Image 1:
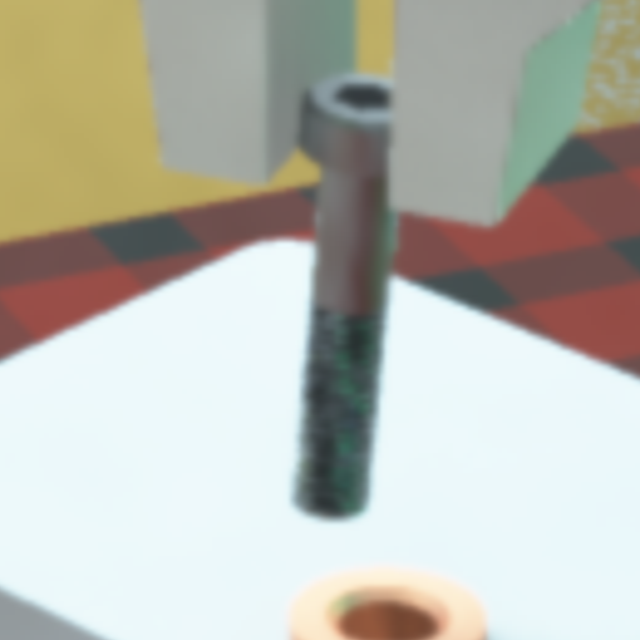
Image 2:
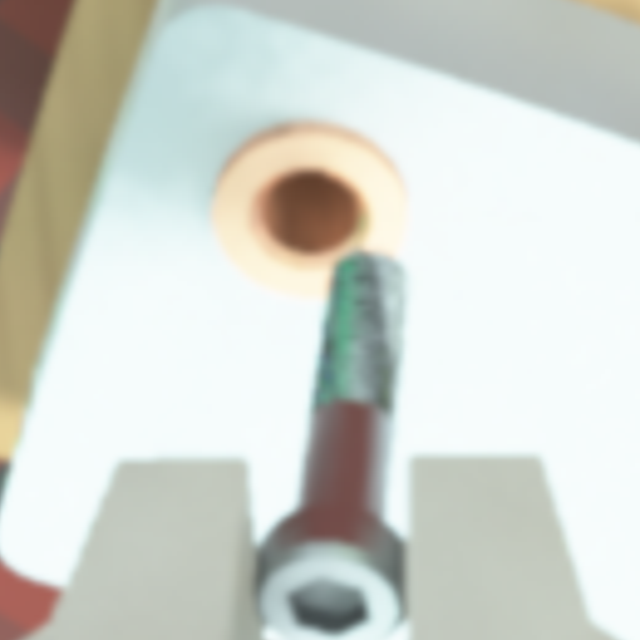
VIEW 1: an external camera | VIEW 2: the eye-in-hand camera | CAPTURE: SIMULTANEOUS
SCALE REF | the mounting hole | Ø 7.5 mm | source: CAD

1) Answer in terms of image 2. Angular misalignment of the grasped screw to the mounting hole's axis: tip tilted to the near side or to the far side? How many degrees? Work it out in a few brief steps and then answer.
If it were straight, the grasped screw would be seen about 34° from end-on
It's seen about 37° from end-on
Its tail end leans 37 - 34 = 3° to the far side, so its tip points to the near side
=> 3 degrees to the near side

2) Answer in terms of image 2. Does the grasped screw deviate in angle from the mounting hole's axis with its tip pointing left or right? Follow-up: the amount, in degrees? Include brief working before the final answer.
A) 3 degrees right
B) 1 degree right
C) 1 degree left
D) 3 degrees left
Tip at (369, 279)
30 mm back along its center line: (332, 579)
If it were straight, that would be at (359, 563)
The difference has a component of 26.3 px left
At about 16.9 px/mm, that's 26.3 / 16.9 = 1.6 mm
Its tail end leans asin(1.6 / 30) = 3° that way, so its tip points right
=> A
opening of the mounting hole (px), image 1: (387, 615)
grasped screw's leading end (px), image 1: (329, 504)
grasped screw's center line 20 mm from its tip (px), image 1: (353, 255)
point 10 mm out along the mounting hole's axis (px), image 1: (390, 495)
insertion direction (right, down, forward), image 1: [-0.01, 0.91, 0.42]
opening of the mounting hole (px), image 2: (310, 219)
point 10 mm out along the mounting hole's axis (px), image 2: (303, 295)
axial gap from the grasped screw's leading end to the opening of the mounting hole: 8.4 mm
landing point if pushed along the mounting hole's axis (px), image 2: (372, 216)
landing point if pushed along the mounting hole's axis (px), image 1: (327, 605)
